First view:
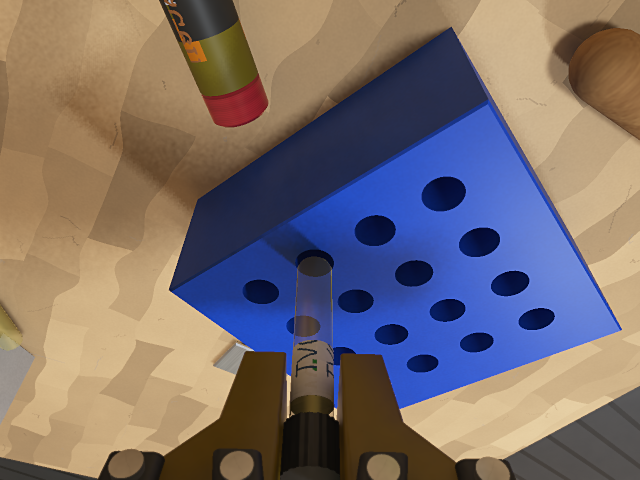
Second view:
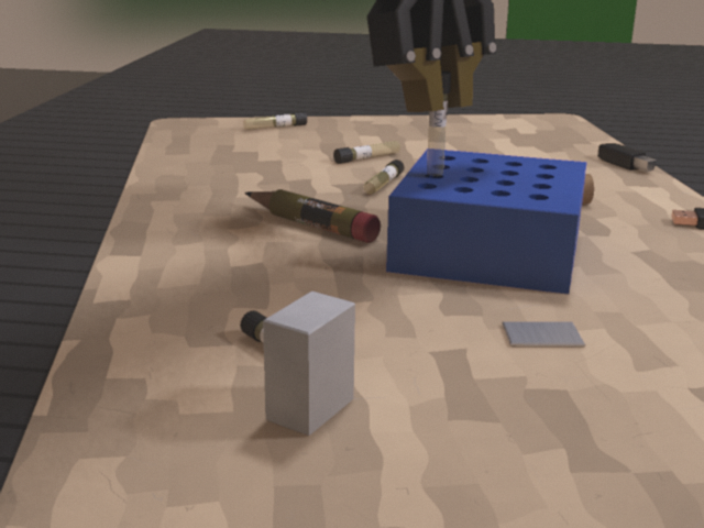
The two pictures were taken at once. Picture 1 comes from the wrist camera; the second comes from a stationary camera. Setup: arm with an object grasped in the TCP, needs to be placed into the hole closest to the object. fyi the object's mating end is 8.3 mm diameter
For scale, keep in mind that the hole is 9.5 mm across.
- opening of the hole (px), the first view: [314, 263]
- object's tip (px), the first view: [314, 267]
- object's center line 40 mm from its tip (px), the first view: [311, 423]
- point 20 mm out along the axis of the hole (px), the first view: [312, 329]
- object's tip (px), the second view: [434, 173]
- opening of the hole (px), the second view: [434, 176]
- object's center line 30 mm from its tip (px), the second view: [438, 113]
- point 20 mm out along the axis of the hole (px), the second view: [436, 136]
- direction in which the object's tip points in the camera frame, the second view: [-0.02, 0.93, 0.37]
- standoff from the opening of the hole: 1.2 mm
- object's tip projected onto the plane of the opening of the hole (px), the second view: [434, 176]
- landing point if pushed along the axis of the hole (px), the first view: [314, 264]
